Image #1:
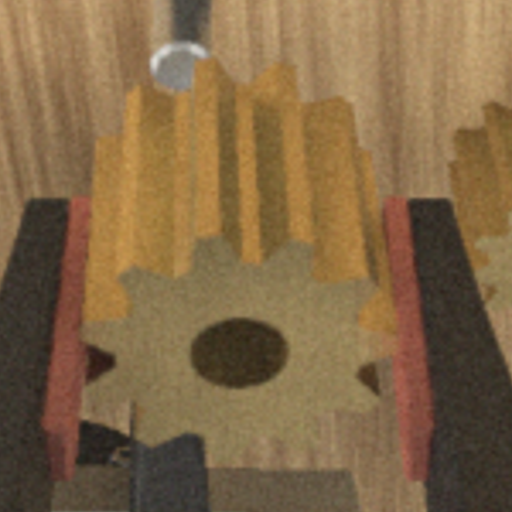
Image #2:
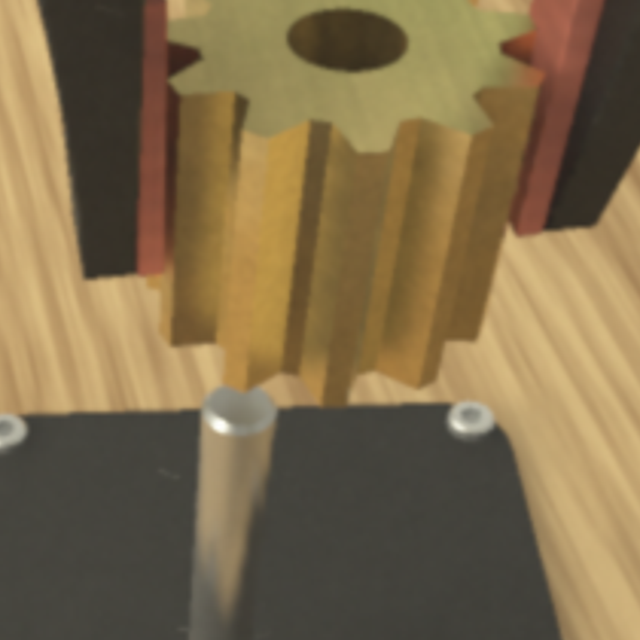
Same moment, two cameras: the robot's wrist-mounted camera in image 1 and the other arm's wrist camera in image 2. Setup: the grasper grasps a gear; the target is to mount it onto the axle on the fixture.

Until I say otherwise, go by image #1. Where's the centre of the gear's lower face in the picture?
(232, 166)
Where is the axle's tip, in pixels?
(181, 70)
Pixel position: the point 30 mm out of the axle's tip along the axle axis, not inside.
(175, 291)
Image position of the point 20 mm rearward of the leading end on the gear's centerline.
(238, 324)
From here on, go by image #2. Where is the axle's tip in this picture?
(239, 403)
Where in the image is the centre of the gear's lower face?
(314, 291)
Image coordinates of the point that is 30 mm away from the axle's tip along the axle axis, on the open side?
(262, 125)
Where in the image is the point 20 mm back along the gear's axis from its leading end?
(342, 79)
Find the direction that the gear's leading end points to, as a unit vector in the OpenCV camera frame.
[0.02, 0.65, 0.76]
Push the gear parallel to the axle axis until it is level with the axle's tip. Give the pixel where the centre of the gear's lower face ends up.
(299, 404)
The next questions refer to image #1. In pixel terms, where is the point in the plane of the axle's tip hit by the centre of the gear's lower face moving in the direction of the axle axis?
(230, 76)
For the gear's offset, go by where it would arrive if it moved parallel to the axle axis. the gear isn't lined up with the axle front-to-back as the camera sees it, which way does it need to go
forward, toward the camera
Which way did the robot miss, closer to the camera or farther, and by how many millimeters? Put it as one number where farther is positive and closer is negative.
+1 mm
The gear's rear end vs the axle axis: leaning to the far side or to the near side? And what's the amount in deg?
Near side, 2.2°
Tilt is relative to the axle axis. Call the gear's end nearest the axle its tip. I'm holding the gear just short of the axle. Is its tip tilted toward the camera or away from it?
Away from the camera.
